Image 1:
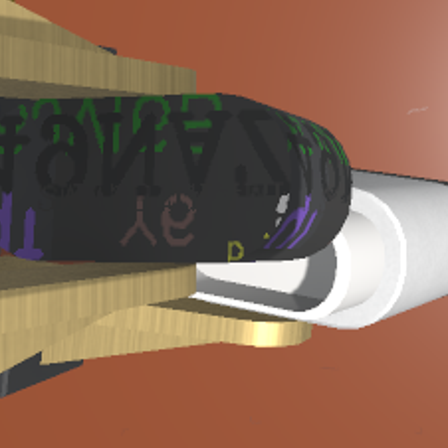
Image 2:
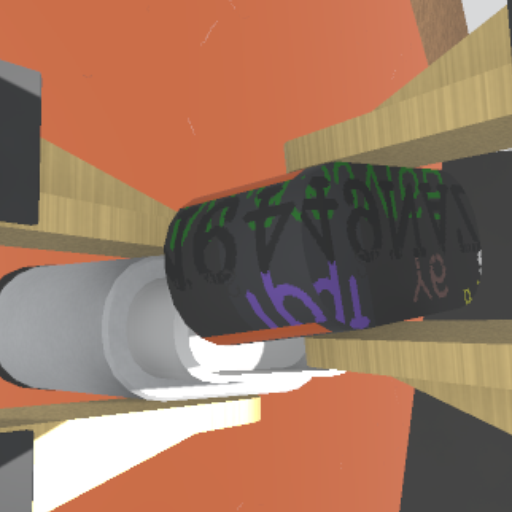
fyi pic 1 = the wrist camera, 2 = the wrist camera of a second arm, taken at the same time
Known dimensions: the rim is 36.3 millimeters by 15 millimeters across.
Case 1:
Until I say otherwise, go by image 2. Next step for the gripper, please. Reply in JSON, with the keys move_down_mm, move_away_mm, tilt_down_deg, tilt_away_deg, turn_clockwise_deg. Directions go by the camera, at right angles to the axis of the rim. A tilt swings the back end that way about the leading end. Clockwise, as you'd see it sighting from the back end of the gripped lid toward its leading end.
{"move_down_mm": 9.2, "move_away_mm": 2.5, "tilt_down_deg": 6, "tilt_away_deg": -7, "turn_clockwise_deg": 8}
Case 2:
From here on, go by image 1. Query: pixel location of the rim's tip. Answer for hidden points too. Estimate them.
x=236, y=253
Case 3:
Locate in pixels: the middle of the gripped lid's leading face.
x=213, y=189
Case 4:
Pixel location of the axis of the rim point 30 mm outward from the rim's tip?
x=92, y=278
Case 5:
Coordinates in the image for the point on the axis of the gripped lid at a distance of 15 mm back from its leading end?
x=159, y=182
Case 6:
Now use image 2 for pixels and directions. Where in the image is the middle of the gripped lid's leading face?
x=279, y=265
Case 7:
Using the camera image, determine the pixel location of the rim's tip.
x=280, y=328
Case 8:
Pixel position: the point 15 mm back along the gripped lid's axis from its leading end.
x=362, y=250
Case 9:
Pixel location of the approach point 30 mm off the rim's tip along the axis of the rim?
x=439, y=329
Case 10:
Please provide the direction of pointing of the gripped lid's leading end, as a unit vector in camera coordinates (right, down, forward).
[-0.85, 0.11, 0.51]
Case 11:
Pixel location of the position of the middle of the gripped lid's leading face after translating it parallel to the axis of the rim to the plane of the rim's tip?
x=265, y=266
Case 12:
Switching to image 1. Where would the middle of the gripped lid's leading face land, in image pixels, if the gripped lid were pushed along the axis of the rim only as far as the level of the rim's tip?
x=225, y=188
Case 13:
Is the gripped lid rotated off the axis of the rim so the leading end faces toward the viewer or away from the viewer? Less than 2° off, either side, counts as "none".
Away
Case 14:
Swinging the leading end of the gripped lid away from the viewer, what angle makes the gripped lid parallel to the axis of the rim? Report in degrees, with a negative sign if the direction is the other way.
-8
